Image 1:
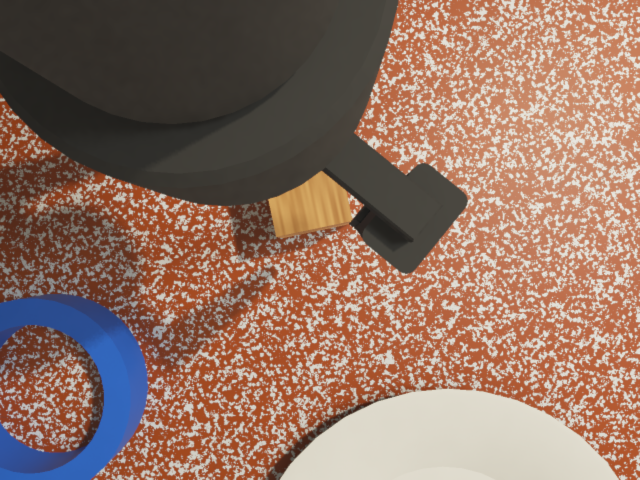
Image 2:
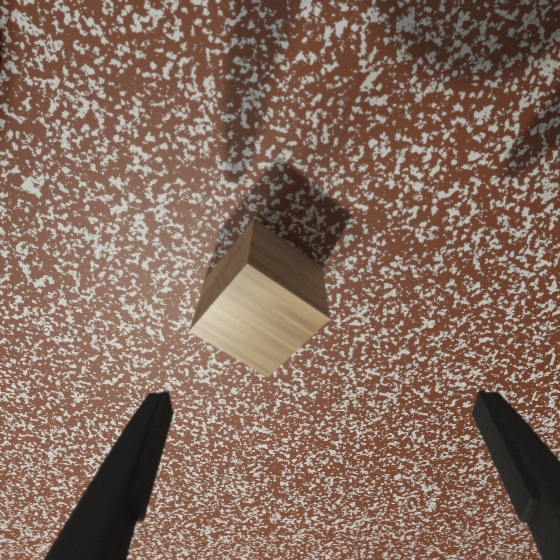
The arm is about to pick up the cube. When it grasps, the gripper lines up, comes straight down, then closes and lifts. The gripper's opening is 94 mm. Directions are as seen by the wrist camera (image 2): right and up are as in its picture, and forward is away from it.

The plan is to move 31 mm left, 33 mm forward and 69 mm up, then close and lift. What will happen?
The fingers miss it, and close on air.
